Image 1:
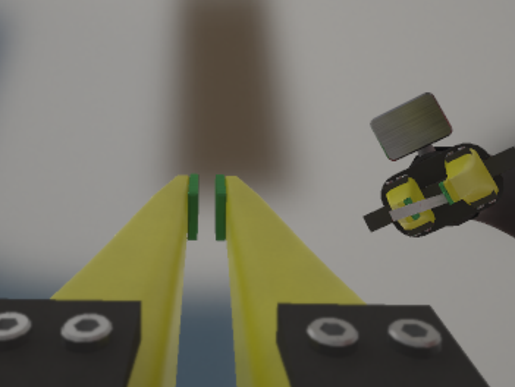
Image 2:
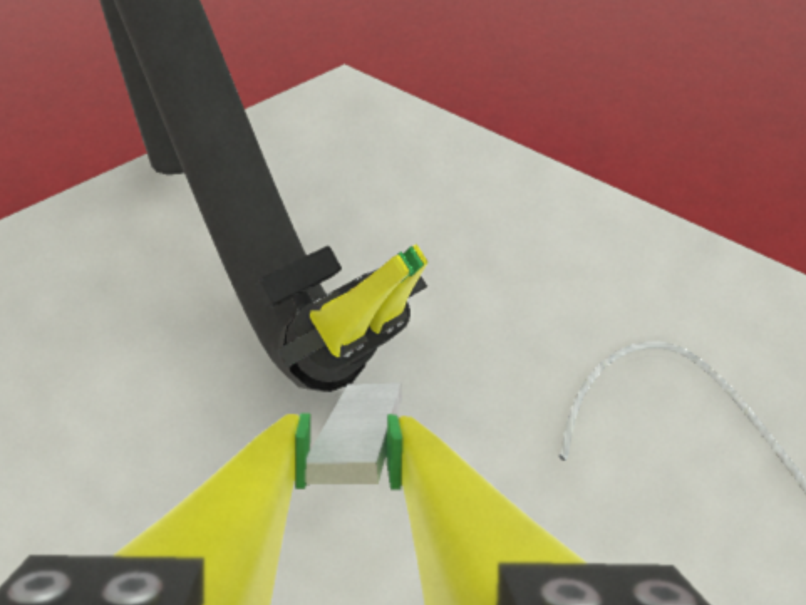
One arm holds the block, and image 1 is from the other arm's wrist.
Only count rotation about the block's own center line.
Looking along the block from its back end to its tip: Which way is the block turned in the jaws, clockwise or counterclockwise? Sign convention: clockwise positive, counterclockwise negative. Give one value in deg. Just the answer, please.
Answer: -6
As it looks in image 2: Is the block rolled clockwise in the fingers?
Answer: no
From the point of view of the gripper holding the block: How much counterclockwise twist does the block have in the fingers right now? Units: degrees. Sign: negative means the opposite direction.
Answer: 6
